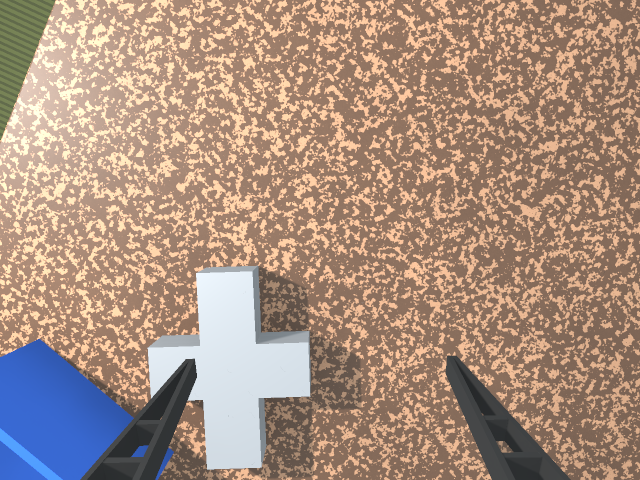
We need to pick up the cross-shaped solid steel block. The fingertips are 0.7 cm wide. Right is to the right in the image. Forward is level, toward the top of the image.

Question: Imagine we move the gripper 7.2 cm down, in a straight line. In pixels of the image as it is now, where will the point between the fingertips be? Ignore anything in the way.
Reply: (320, 312)

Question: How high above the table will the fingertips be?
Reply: 1.5 cm

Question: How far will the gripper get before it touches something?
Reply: About 6.6 cm
